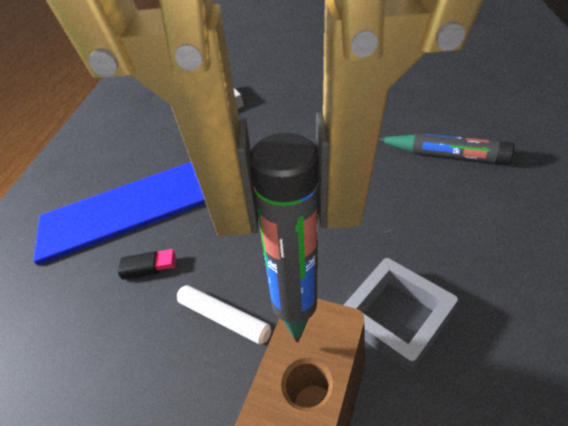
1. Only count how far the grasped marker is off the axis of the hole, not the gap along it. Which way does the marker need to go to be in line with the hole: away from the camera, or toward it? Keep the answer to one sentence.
It needs to go toward the camera.
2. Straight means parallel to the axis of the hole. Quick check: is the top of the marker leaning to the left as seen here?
No.
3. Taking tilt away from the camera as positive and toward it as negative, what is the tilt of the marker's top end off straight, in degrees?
-1.6°
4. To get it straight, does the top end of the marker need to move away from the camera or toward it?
Away
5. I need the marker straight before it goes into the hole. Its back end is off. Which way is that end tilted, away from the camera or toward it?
Toward the camera.
